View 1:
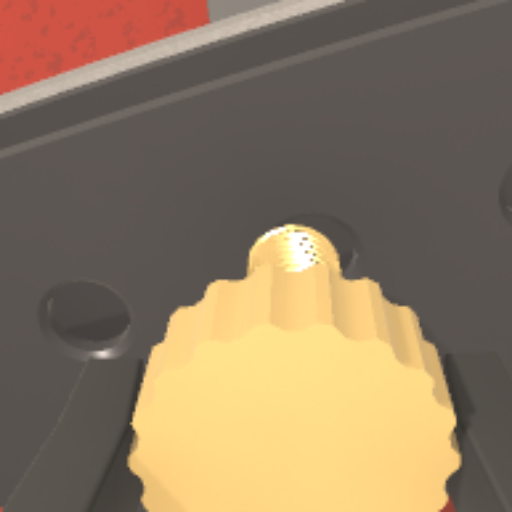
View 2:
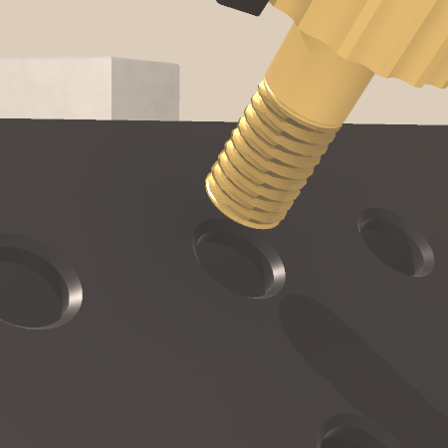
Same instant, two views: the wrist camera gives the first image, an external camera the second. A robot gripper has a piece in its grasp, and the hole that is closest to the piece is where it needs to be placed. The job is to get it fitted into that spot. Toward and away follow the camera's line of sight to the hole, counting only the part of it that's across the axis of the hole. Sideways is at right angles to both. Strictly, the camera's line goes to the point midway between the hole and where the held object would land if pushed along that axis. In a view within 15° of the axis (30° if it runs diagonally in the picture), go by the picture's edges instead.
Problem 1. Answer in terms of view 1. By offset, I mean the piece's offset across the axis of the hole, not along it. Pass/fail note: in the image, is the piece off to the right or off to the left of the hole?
Off to the left

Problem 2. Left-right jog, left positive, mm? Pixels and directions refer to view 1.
-4 mm

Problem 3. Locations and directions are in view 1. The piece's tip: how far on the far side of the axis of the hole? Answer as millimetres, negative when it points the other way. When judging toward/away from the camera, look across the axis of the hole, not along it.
-6

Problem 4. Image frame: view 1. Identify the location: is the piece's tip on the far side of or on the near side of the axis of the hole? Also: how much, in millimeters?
near side, 6 mm

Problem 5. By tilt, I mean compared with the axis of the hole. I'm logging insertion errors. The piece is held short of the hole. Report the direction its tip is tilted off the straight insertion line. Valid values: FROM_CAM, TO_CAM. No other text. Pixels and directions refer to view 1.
FROM_CAM
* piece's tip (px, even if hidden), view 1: (293, 265)
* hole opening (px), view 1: (311, 261)
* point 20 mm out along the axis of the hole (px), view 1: (314, 308)
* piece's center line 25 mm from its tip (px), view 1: (293, 322)
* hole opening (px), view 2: (239, 257)
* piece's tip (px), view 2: (242, 201)
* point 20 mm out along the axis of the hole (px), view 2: (282, 198)
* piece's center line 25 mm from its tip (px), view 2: (295, 113)
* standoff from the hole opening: 12 mm
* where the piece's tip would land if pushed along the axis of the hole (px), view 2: (218, 236)
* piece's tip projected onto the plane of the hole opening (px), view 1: (293, 239)
